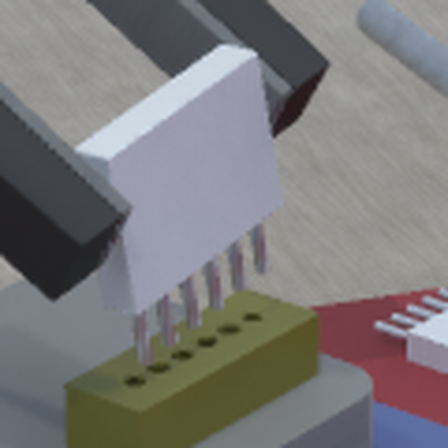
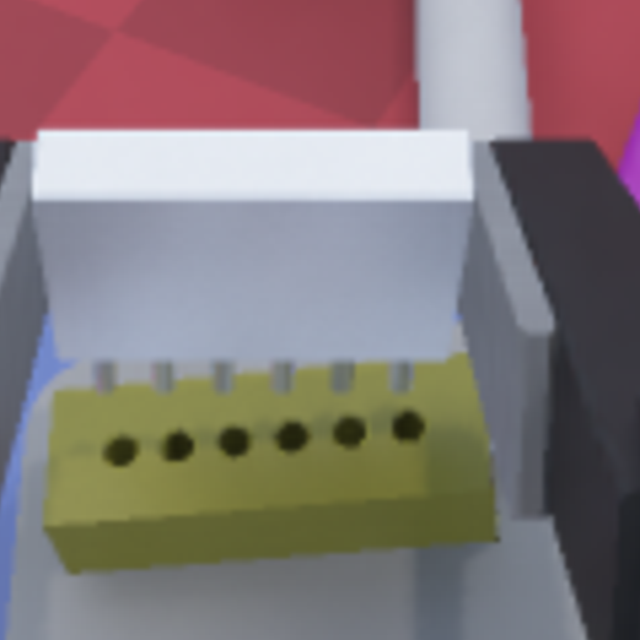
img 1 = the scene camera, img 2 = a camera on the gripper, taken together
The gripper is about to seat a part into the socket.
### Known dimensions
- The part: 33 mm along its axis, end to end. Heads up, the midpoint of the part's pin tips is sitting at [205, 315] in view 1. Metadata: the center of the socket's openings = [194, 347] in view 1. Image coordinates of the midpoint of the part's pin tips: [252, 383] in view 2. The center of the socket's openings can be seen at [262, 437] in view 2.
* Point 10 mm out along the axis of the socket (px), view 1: [193, 280]
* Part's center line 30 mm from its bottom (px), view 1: [170, 121]
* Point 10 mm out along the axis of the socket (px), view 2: [243, 378]
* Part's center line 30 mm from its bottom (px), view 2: [252, 188]
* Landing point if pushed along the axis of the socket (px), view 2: [263, 416]
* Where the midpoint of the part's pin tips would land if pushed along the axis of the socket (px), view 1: [206, 352]
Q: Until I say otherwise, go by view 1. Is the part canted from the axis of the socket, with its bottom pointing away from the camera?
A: Yes
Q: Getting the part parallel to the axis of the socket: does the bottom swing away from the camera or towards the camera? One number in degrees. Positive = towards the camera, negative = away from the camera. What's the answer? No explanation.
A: 6
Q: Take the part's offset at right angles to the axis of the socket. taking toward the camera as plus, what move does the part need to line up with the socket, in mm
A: -1.4 mm
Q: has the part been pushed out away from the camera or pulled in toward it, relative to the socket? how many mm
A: pulled in toward the camera, 1.4 mm
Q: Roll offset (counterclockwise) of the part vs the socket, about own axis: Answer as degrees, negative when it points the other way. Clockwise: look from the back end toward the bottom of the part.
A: 0
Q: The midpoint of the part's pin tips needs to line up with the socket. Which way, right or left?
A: Left
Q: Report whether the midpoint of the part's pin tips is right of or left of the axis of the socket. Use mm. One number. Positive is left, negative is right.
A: -1.6
